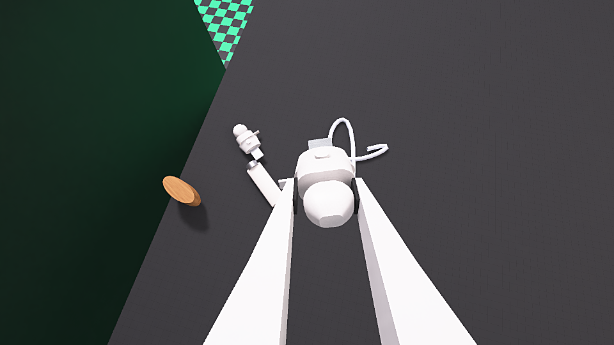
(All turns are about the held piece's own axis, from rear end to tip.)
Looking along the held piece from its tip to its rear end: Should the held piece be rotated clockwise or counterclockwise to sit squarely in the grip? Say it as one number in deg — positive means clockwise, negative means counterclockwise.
-7
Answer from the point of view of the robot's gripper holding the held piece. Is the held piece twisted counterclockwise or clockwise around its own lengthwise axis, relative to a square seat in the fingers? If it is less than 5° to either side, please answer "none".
Counterclockwise
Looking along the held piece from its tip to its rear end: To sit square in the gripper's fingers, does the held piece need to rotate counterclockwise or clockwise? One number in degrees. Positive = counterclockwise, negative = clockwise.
7
